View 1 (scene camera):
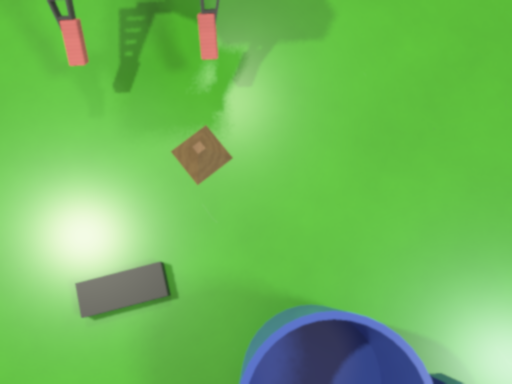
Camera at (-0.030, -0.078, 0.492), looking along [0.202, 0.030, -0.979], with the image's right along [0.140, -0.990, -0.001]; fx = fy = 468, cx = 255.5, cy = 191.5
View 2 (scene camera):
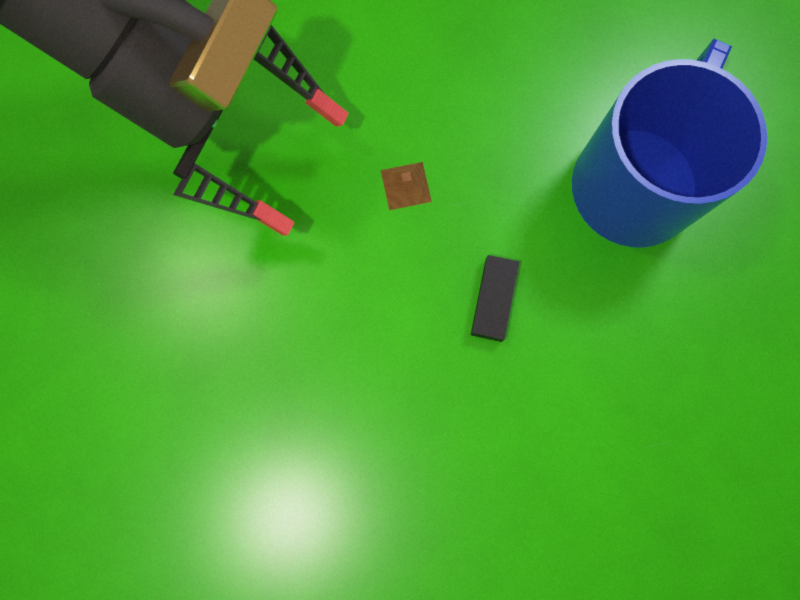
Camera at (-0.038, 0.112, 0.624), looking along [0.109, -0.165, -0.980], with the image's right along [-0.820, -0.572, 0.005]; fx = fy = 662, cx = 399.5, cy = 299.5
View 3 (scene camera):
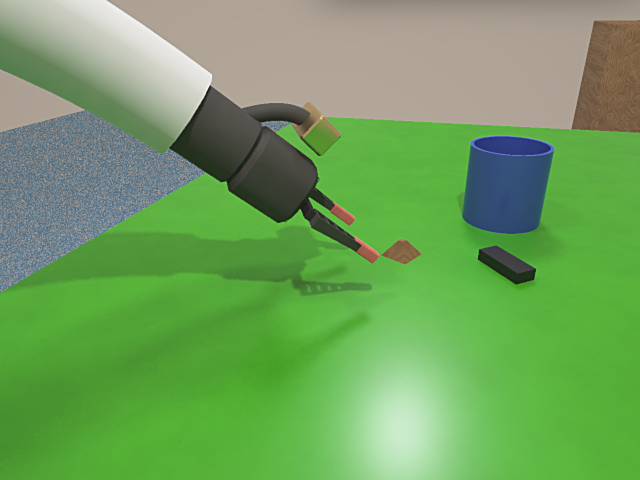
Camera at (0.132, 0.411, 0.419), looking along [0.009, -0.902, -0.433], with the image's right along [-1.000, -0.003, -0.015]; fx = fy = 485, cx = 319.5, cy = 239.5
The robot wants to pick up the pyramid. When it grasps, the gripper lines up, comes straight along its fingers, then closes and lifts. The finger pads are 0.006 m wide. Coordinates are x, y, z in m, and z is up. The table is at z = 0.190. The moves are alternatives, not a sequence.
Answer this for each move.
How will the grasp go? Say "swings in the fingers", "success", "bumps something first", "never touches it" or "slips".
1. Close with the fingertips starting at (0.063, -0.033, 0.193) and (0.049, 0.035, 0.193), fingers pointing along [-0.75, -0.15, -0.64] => bumps something first
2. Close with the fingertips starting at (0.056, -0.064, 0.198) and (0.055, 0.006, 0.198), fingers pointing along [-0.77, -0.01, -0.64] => slips
